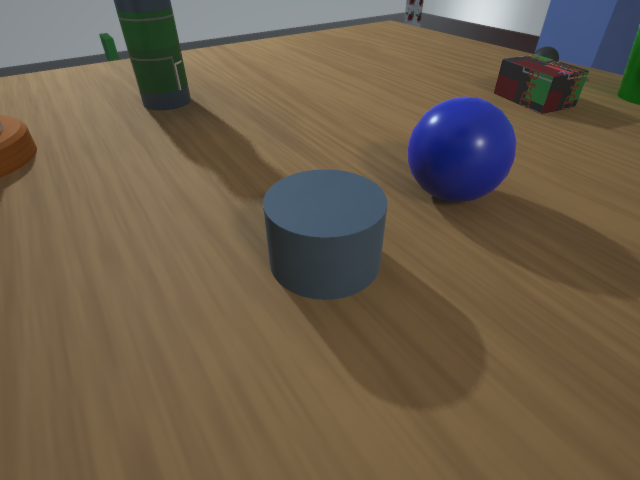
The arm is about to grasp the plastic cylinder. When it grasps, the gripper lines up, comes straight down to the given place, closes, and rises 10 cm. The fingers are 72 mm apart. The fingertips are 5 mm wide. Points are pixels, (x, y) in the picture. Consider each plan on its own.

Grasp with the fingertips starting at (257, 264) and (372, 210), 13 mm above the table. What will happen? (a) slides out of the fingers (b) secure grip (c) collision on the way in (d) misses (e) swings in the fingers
b

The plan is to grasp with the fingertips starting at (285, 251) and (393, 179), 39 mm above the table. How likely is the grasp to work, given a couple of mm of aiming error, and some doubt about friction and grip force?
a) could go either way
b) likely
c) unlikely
c

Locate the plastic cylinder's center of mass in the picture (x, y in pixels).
(325, 230)

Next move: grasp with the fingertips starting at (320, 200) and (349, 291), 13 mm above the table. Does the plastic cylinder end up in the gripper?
Yes

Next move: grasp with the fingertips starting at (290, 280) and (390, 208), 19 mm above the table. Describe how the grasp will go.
It's held firmly, and lifts cleanly.

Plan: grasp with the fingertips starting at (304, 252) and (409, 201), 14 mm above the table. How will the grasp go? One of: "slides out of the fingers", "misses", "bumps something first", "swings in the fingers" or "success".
bumps something first

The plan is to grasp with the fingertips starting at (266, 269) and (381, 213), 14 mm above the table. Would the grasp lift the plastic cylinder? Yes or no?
Yes
